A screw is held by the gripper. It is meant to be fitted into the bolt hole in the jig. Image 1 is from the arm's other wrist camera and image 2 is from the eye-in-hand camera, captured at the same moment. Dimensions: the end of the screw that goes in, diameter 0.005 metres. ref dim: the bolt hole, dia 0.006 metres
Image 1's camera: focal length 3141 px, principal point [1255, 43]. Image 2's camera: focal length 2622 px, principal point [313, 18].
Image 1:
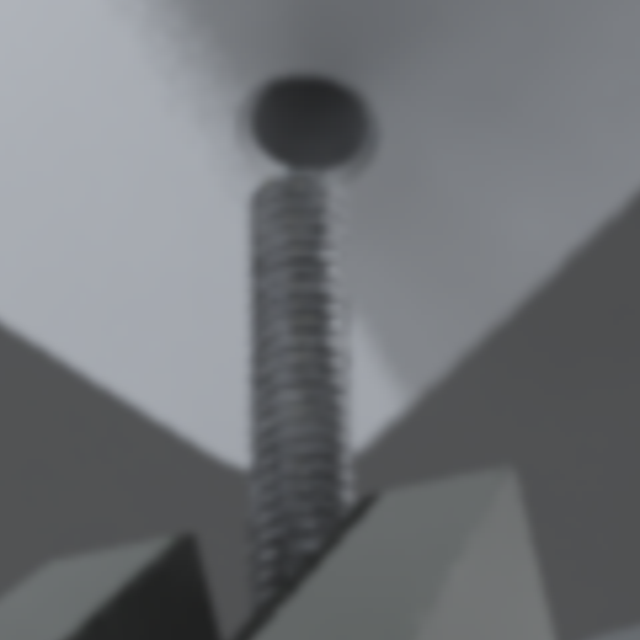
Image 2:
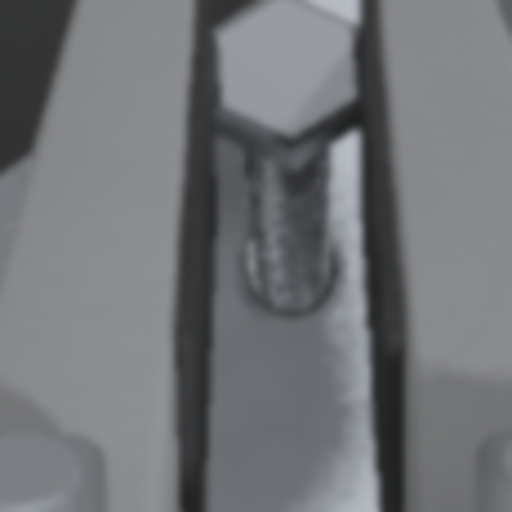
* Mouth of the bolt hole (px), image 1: [307, 131]
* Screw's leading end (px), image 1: [298, 194]
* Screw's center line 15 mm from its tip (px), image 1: [301, 450]
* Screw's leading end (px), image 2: [289, 275]
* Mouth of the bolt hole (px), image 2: [291, 272]
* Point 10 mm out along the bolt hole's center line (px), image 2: [287, 285]
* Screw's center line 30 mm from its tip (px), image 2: [287, 93]
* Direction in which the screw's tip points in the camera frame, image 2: [0.00, 0.41, 0.91]
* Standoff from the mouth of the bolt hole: 5.6 mm
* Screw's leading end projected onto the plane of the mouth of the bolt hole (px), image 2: [291, 268]
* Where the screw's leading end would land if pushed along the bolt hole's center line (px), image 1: [309, 135]

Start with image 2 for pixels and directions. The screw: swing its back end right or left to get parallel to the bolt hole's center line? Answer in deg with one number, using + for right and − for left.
-1

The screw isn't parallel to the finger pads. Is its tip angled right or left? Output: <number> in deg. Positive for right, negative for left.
0

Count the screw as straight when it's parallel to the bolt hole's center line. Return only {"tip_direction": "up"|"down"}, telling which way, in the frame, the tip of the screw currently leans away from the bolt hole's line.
{"tip_direction": "down"}

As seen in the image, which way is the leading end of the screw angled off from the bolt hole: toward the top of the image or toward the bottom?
bottom
